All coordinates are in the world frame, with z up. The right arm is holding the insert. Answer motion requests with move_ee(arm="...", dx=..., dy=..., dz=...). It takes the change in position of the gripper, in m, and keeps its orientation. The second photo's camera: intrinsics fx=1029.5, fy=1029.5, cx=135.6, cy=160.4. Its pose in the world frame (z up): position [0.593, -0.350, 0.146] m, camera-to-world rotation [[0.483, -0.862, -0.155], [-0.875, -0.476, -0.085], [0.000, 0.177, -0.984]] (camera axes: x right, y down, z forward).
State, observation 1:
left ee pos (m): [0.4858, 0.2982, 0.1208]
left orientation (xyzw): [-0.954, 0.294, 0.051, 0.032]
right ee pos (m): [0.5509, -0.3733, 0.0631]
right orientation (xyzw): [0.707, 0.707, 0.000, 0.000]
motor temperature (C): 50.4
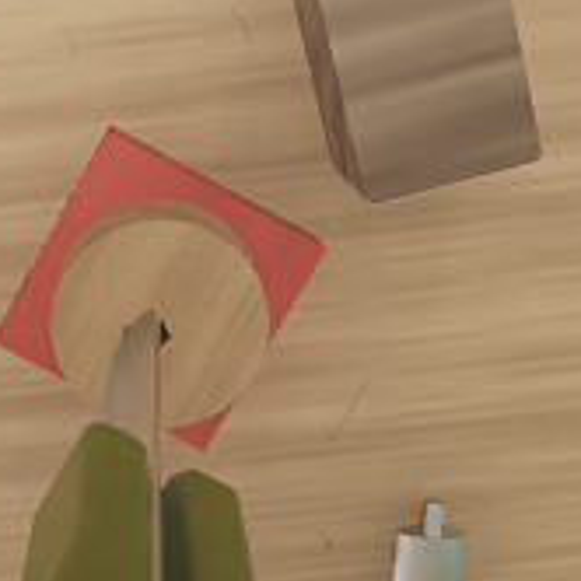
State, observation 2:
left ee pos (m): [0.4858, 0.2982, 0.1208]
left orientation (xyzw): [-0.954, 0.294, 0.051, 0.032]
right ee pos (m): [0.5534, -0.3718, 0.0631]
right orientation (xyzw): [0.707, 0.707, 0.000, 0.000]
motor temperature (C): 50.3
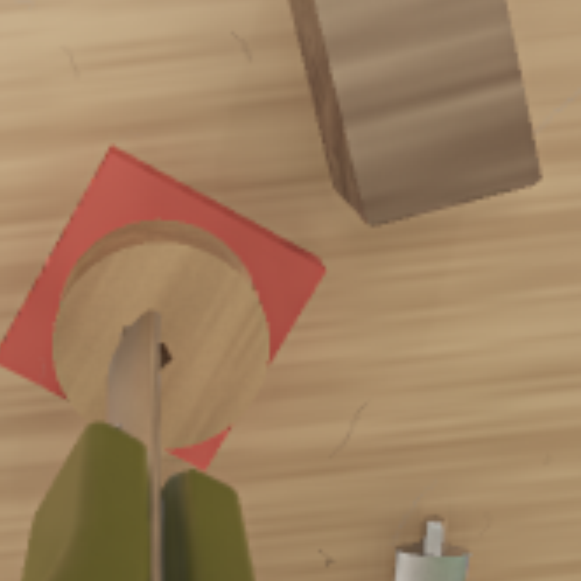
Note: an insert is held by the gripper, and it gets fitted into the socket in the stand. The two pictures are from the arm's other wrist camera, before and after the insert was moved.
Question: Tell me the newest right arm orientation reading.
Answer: [0.707, 0.707, 0.000, 0.000]
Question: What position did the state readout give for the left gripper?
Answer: [0.4858, 0.2982, 0.1208]
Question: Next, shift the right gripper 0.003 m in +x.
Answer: move_ee(arm="right", dx=0.0030, dy=0.0000, dz=0.0000)
